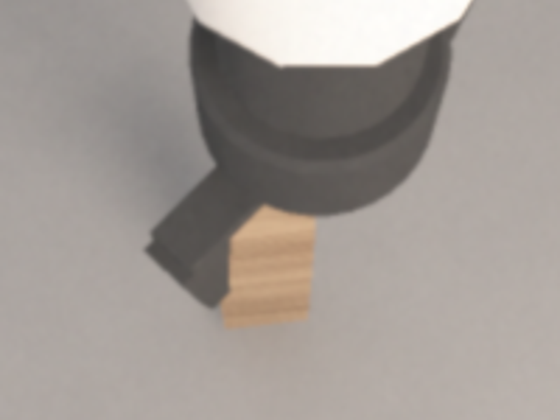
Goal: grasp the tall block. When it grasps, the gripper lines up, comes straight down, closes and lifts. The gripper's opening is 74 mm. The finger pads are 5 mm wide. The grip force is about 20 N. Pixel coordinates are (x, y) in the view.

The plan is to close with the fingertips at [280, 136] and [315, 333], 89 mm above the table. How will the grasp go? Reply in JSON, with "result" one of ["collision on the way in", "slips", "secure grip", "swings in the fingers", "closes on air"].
{"result": "secure grip"}
